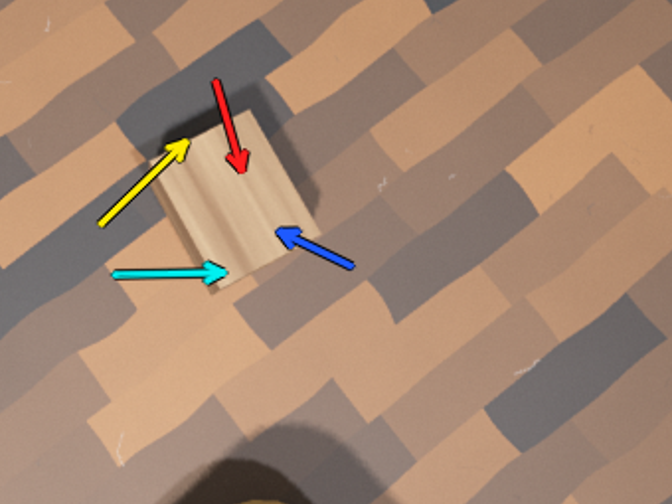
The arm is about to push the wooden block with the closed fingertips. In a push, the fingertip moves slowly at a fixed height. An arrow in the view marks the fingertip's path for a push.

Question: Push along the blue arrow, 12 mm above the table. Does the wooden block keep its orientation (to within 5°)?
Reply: Yes.

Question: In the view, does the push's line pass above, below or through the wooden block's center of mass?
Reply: Through it

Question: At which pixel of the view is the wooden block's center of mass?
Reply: [229, 206]

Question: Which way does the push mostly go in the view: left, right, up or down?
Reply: left

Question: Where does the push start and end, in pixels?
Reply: From [351, 266] to [280, 231]
